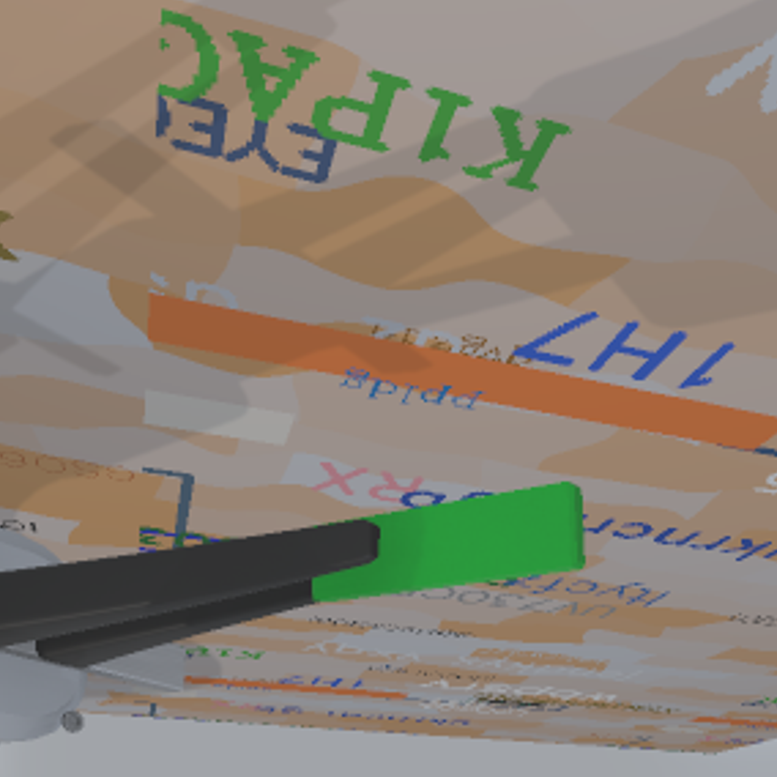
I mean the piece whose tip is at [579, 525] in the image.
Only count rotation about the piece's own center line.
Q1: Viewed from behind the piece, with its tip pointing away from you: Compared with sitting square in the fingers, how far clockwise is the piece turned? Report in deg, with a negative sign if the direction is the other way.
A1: 12
